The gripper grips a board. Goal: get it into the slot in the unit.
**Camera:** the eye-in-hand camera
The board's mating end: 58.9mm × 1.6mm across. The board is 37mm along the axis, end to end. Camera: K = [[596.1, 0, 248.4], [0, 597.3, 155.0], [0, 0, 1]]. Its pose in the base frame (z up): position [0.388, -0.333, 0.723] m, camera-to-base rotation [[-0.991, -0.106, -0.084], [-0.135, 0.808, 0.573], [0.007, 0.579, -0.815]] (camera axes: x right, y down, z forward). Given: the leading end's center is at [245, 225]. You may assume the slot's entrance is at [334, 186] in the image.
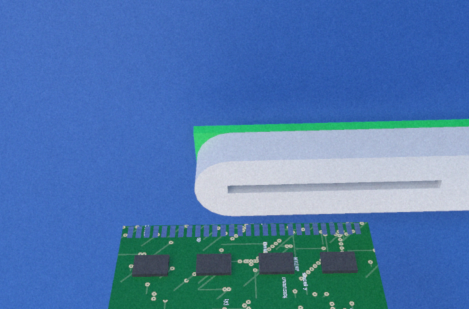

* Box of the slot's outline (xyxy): [227, 180, 442, 193]
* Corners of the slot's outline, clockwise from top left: [227, 185], [442, 180], [439, 188], [227, 193]
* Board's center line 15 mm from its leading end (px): [247, 275]
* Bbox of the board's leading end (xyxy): [127, 221, 364, 229]
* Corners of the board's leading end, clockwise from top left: [127, 225], [364, 221], [363, 225], [127, 229]
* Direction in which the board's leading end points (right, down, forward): [-0.02, -0.66, 0.75]
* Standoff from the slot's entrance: 2.38 cm
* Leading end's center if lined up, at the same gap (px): [345, 252]
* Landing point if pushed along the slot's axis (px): [245, 160]
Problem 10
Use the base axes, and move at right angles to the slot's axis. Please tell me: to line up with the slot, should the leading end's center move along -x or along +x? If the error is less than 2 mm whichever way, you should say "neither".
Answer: -x
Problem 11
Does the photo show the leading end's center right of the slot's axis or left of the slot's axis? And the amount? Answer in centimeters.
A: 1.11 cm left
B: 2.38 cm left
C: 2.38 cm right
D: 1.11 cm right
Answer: B
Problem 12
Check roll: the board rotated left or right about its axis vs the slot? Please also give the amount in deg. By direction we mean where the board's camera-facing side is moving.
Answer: 1° right
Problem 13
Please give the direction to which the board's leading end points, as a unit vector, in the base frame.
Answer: [0.03, -0.10, -0.99]
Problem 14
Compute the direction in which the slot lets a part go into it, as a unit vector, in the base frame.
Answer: [0.02, -0.10, -1.00]
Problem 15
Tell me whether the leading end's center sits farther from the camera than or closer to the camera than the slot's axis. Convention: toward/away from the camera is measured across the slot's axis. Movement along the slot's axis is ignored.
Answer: Closer
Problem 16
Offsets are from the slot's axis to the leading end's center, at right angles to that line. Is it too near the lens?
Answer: Yes
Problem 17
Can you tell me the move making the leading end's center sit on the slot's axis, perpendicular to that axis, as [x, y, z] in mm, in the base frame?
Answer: [-26.2, 6.8, -1.1]
